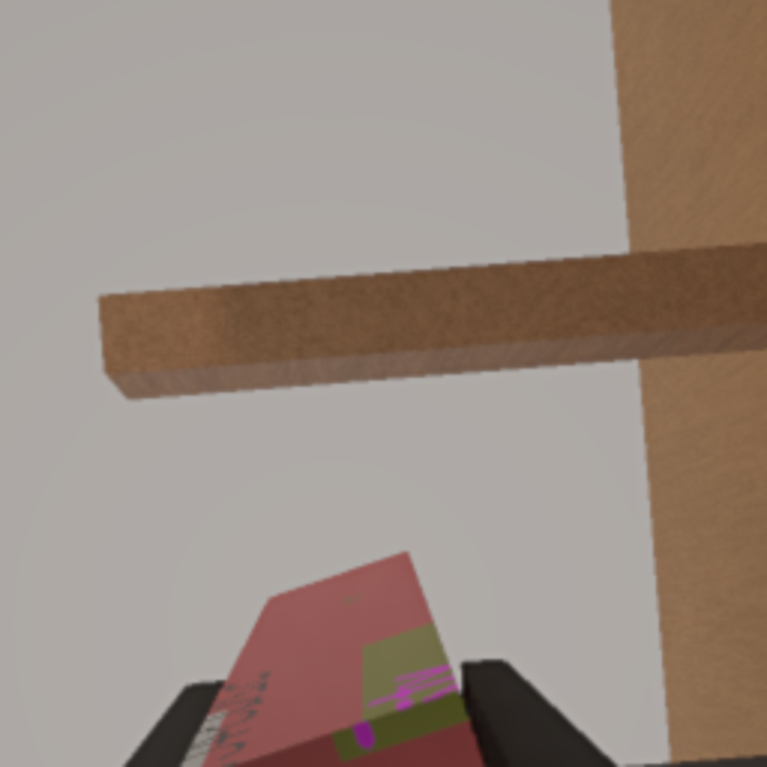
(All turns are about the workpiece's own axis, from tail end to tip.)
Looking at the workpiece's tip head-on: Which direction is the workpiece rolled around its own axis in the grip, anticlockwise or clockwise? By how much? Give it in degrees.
clockwise, 14.5°
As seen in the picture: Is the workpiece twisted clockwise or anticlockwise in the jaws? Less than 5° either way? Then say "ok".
anticlockwise
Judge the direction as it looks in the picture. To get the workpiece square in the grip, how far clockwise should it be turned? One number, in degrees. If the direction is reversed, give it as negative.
14.5
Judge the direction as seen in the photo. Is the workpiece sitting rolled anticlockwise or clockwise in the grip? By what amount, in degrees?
anticlockwise, 14.5°
